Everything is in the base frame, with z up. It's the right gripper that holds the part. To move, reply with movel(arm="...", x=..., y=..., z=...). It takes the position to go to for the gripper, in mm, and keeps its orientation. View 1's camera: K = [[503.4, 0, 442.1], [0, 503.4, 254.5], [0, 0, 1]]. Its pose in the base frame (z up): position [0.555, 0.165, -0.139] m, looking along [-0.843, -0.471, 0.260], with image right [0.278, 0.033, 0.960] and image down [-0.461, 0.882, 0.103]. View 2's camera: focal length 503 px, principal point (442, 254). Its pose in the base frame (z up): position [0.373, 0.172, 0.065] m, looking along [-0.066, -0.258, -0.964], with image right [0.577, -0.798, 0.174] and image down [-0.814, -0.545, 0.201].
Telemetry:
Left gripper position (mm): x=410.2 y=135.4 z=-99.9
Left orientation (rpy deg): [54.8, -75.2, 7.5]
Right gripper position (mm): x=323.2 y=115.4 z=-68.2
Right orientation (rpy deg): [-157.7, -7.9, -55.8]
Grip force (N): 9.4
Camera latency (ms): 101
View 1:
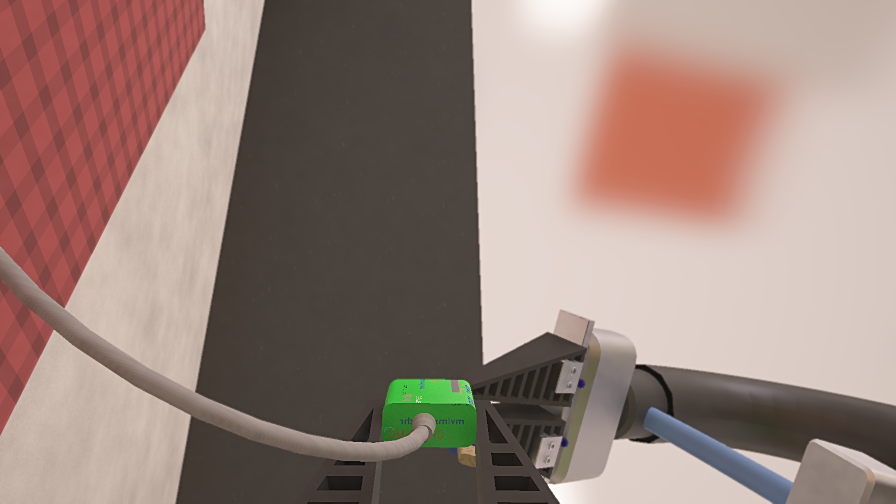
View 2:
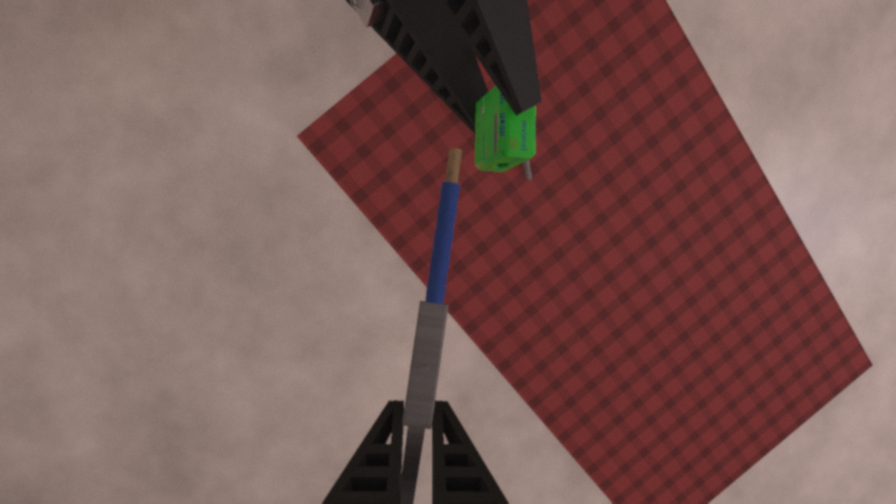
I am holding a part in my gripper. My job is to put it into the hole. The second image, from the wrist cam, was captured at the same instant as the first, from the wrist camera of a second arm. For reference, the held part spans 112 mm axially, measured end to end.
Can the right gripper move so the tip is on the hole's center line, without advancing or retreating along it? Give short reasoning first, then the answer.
Now at x=323.2 y=115.4 z=-68.2
Move by x=7.0 y=-18.4 z=-16.2
x: 323.2 + 7.0 = 330.2
y: 115.4 - 18.4 = 97.0
z: -68.2 - 16.2 = -84.4
Answer: movel(arm="right", x=330.2, y=97.0, z=-84.4)
